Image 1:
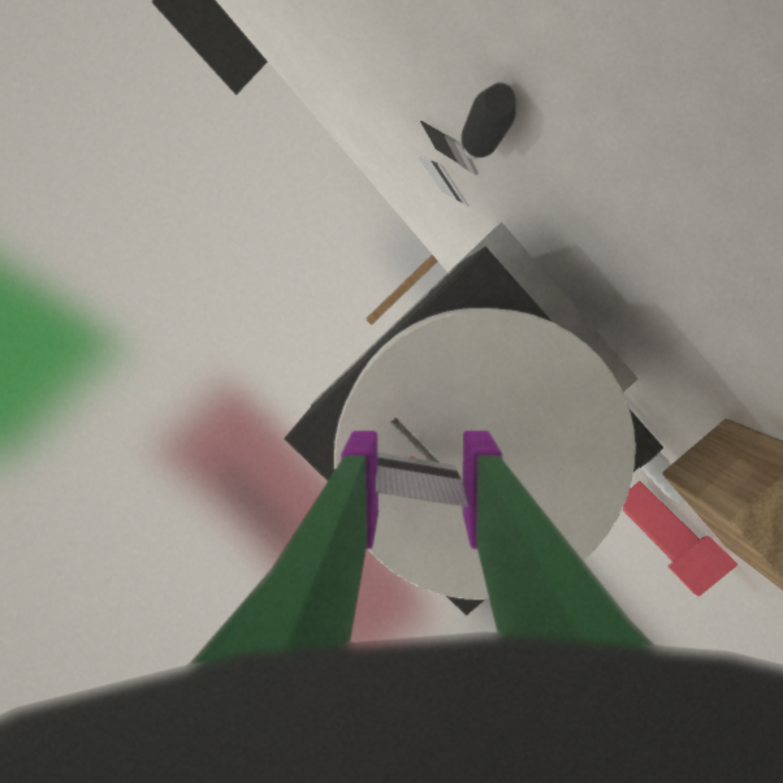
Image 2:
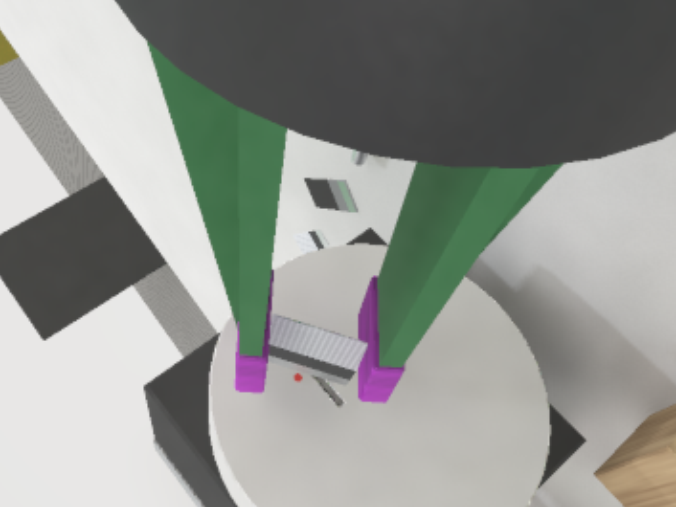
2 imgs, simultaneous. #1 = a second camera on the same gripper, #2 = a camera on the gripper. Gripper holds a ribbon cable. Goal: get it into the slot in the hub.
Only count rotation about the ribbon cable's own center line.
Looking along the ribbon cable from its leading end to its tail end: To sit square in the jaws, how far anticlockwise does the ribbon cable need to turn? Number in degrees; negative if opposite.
-12
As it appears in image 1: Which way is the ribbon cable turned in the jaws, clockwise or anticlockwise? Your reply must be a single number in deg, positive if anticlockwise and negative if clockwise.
-12
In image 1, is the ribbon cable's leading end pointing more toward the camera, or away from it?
away
